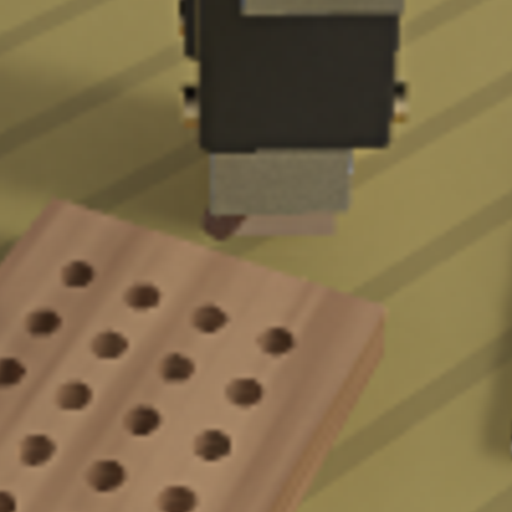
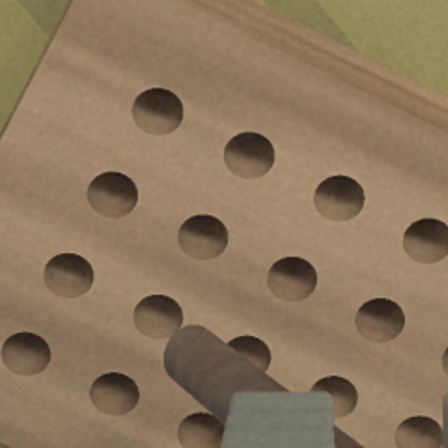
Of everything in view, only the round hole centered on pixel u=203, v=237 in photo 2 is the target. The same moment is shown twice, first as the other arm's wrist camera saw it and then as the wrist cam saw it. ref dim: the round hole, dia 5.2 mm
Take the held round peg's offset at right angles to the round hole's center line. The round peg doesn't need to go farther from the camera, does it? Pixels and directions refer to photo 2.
Yes, it does.
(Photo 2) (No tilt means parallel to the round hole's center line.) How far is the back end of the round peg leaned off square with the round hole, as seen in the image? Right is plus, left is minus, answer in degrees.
26°
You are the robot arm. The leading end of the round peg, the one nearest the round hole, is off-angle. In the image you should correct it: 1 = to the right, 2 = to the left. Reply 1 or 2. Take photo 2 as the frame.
1
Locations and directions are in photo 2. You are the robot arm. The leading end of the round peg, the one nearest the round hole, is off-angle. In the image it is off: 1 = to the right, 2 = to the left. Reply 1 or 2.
2
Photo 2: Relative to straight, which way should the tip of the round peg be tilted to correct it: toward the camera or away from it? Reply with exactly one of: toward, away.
toward
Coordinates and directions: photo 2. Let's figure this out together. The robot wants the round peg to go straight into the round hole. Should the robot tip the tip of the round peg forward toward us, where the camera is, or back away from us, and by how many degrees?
Forward toward us, 18 degrees.
